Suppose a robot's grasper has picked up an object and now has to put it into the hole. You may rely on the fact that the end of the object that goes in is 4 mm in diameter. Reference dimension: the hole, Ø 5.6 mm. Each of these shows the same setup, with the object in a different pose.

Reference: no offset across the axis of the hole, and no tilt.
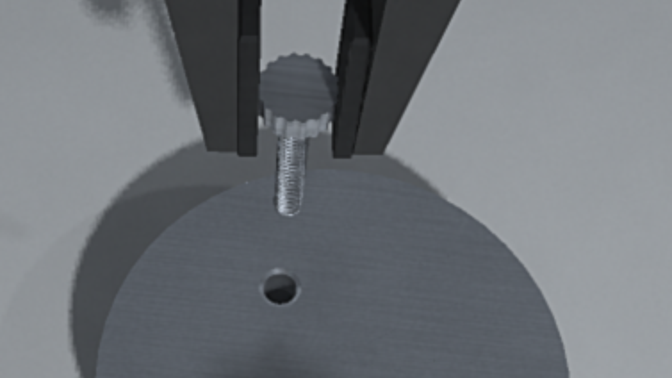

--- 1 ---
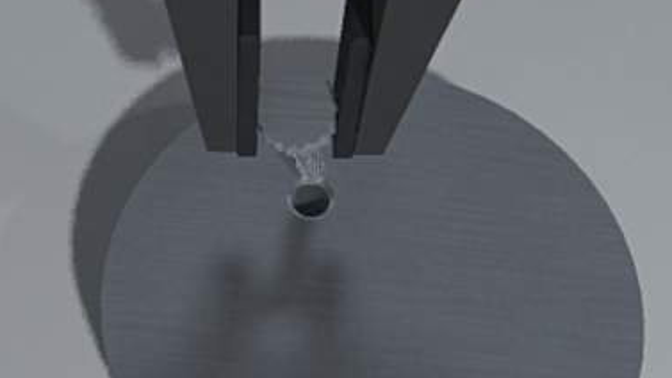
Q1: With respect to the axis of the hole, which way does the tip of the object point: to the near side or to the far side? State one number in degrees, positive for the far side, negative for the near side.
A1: +16
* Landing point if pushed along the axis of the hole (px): (310, 186)
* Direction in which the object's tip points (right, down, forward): [0.09, 0.11, 0.99]

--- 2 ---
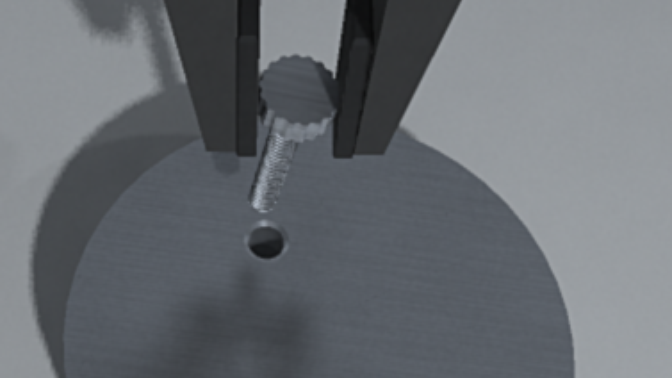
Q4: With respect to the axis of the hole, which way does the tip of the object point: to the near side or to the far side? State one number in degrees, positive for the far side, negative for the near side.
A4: 0
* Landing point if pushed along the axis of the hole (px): (254, 241)
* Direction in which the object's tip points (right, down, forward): [-0.18, 0.34, 0.92]

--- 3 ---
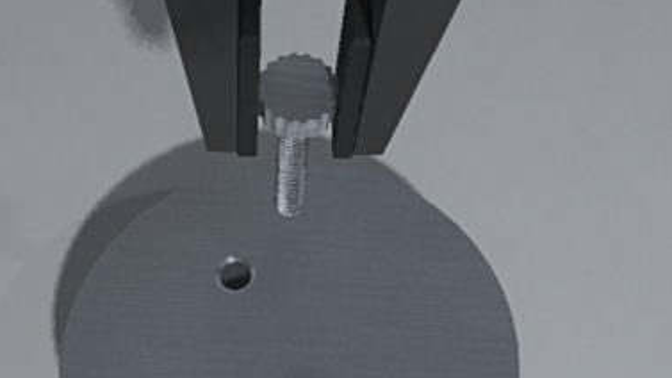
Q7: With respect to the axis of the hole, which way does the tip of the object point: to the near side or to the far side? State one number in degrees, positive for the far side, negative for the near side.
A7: +3
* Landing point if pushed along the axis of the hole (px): (298, 305)
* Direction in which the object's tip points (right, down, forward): [-0.04, 0.37, 0.93]

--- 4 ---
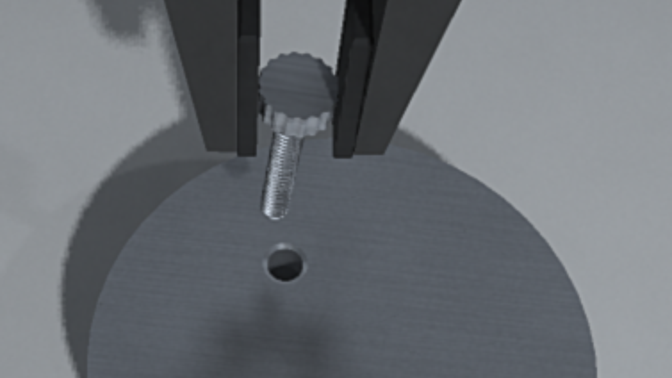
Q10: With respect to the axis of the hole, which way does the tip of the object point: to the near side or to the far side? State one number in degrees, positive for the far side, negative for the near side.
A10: -2
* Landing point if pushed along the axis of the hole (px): (270, 257)
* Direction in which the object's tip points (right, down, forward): [-0.12, 0.40, 0.91]
